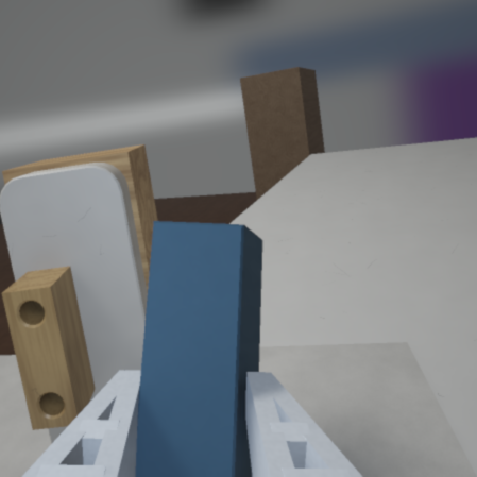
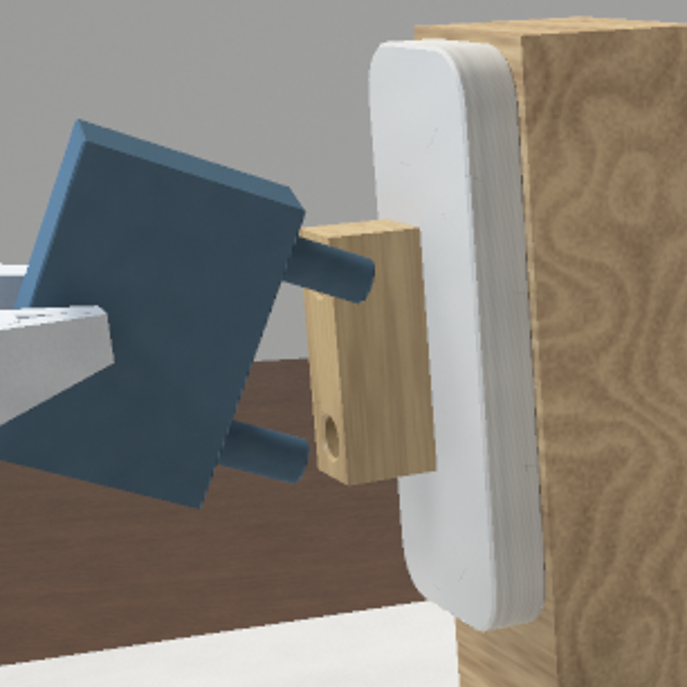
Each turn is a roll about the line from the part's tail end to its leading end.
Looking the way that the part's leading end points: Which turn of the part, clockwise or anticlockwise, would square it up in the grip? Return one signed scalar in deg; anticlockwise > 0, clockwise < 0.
+3
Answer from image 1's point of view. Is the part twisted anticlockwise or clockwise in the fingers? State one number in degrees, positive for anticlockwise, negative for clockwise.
-3
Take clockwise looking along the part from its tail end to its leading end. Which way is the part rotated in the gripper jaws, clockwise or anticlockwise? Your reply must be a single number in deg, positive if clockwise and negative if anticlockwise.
+3
